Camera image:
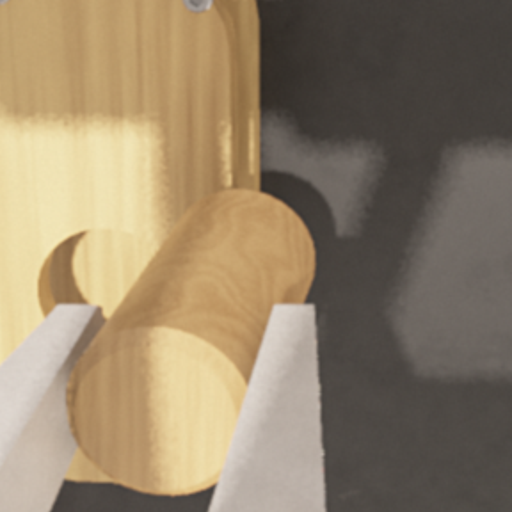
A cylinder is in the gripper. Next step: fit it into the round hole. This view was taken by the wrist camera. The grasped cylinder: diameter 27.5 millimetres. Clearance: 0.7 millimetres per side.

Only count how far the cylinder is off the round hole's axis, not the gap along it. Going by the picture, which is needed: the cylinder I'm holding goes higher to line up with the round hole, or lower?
lower
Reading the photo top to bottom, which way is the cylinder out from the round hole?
Toward the top
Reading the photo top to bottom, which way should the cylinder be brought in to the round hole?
Toward the bottom
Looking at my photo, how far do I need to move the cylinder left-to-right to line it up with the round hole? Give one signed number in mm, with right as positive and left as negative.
-30 mm
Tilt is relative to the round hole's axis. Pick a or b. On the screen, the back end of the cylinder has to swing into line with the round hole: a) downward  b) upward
b
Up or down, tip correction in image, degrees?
Down 2°
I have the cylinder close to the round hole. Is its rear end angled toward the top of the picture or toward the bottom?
Bottom
